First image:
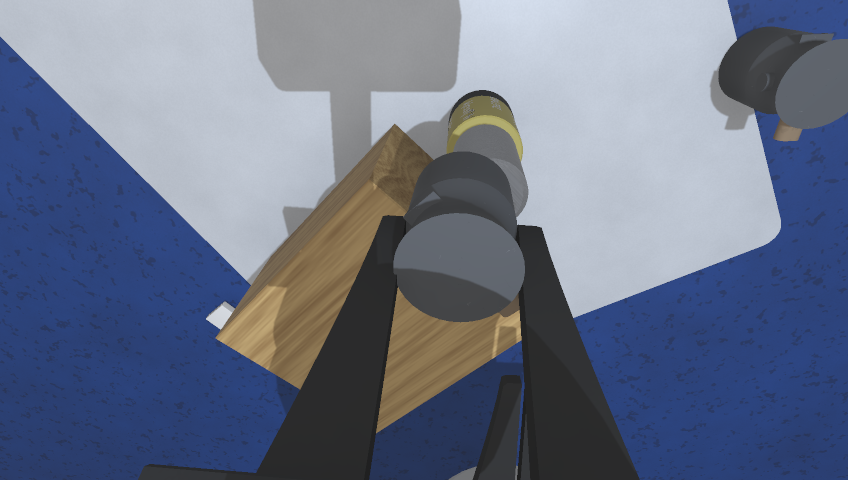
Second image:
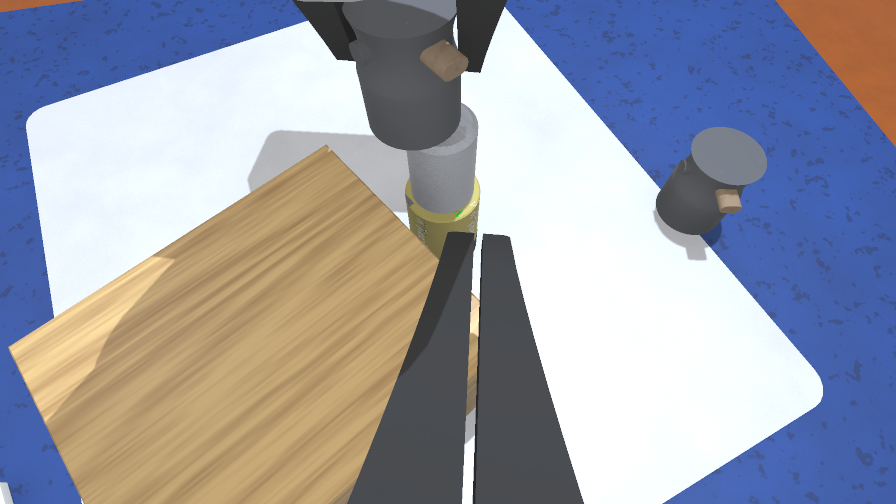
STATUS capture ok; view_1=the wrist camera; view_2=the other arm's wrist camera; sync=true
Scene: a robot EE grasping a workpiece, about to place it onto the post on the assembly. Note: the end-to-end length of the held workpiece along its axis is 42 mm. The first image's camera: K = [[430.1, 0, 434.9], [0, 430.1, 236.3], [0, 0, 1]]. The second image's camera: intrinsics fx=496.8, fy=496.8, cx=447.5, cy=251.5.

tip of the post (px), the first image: (489, 197)
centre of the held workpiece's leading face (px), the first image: (462, 197)
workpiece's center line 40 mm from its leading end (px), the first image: (458, 267)
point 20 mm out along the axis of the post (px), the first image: (493, 228)
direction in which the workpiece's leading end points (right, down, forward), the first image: [0.08, -0.50, 0.86]
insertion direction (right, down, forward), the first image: [0.06, -0.52, 0.85]
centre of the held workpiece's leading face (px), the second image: (414, 115)
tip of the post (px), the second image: (440, 121)
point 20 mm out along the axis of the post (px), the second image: (439, 75)
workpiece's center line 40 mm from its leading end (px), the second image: (402, 5)
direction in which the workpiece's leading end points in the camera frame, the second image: [0.03, 0.48, 0.87]
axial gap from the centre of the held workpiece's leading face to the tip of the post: 2 mm
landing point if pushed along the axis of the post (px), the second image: (415, 118)
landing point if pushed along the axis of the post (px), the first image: (462, 195)
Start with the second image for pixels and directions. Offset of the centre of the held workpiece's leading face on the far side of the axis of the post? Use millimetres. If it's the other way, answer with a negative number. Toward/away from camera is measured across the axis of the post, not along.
2
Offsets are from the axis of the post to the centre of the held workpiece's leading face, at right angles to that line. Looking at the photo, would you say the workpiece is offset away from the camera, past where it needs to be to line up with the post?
Yes
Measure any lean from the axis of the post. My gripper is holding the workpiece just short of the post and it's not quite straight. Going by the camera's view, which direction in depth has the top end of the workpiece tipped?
Away from the camera
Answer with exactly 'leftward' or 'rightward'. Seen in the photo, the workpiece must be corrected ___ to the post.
rightward
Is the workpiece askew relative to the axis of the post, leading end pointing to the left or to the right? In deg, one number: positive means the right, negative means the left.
1.1
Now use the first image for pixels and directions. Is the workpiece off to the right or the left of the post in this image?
The left
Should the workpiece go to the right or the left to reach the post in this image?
The right
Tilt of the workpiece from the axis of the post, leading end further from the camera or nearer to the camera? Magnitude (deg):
further, 1.5°
